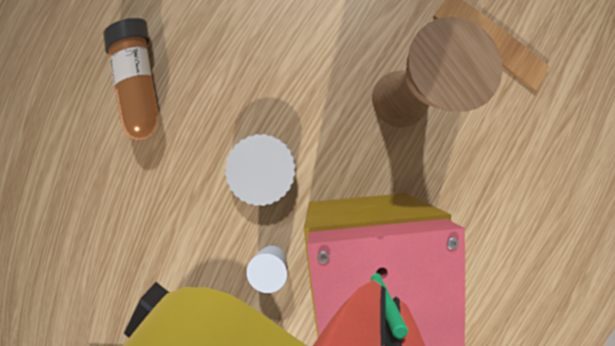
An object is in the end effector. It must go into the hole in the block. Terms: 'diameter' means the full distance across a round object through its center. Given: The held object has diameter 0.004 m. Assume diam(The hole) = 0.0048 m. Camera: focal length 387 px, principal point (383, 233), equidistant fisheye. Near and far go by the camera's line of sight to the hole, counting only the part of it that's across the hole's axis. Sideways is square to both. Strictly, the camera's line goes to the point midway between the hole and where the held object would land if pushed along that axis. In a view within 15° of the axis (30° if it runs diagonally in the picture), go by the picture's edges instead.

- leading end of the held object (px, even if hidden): (375, 278)
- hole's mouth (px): (381, 273)
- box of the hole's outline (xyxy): [375, 267, 388, 279]
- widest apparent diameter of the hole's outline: 12 px
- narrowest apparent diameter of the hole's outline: 12 px
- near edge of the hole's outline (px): (379, 267)
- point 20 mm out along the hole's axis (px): (391, 290)
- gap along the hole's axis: 7.6 mm
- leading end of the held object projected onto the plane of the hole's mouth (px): (372, 272)
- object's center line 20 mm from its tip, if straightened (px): (385, 298)

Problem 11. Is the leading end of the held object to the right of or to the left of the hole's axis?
left

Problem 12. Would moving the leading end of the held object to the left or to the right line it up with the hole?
right

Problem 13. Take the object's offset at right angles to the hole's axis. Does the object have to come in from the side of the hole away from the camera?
No

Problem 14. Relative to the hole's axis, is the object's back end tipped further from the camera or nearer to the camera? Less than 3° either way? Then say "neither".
neither
